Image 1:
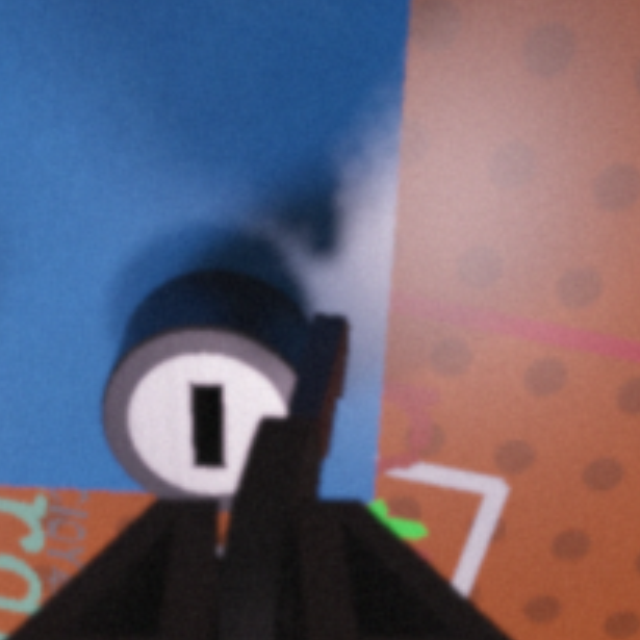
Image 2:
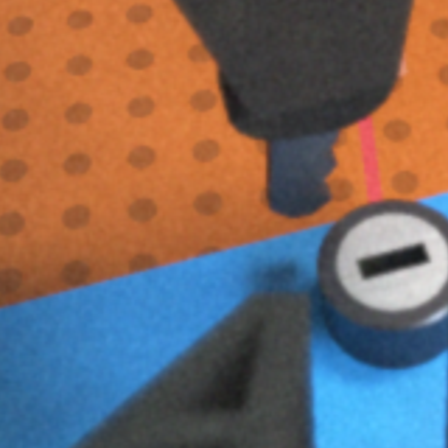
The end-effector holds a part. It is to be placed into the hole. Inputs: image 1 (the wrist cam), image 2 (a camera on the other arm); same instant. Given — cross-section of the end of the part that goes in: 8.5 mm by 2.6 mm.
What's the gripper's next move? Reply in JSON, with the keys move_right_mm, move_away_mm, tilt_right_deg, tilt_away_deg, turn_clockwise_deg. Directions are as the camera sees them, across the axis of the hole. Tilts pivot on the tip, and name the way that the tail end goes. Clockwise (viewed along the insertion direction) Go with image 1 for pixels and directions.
{"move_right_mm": -9.7, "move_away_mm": 11.0, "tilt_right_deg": 5, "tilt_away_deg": -7, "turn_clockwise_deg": 0}
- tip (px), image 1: (334, 337)
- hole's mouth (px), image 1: (208, 426)
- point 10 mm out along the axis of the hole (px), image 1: (194, 489)
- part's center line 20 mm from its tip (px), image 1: (293, 492)
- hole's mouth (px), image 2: (393, 261)
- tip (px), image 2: (299, 208)
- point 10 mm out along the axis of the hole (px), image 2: (392, 215)
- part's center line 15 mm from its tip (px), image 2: (303, 141)
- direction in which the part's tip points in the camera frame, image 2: [-0.11, 0.34, 0.93]
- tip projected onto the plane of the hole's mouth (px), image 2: (299, 210)
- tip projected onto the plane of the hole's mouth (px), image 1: (335, 335)
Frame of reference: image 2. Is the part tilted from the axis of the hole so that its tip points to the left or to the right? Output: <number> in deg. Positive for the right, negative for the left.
-7
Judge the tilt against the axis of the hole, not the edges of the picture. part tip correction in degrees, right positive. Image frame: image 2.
7
